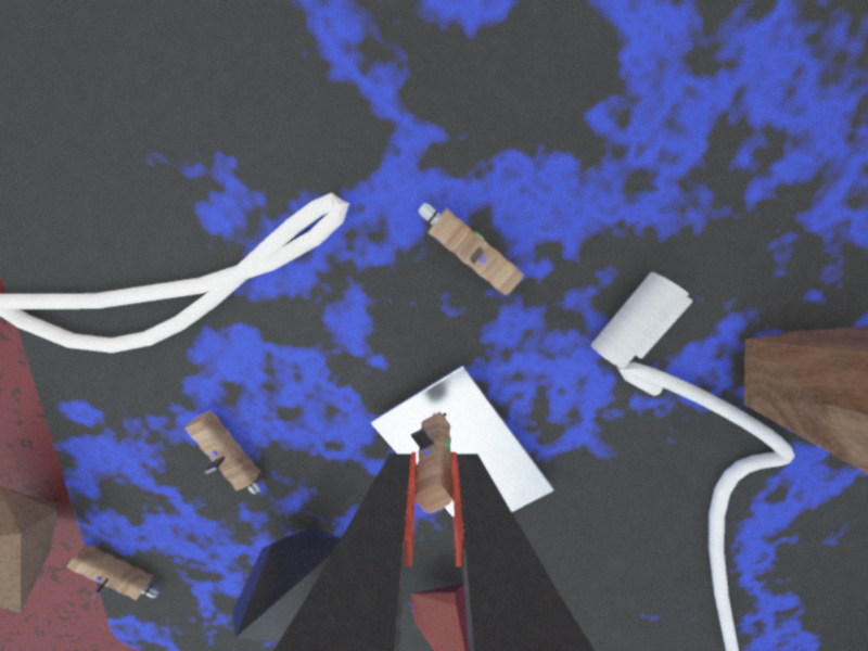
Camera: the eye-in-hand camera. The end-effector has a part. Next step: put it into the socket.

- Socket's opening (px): (441, 416)
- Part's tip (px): (436, 414)
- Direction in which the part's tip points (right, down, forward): [0.03, -0.36, 0.93]
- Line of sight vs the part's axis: 34 deg
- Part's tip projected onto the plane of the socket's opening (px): (436, 408)
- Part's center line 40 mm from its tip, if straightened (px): (436, 493)
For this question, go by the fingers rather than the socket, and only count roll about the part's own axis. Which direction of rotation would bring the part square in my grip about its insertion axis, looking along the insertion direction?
Clockwise
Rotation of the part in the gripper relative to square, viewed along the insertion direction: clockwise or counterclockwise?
Counterclockwise
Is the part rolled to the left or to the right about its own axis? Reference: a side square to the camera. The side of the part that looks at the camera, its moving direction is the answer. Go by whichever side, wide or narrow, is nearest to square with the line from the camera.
Left
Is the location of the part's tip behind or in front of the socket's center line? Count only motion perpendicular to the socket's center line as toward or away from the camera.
In front
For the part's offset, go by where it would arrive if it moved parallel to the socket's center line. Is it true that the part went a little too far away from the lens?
No
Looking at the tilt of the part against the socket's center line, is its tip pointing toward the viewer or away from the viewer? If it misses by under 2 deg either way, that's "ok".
ok
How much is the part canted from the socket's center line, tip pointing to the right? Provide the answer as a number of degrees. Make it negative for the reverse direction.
+1
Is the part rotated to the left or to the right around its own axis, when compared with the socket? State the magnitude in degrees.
Hard to tell from this view: somewhere between 8 deg left and 20 deg right. I'd look again from closer, or from another side.
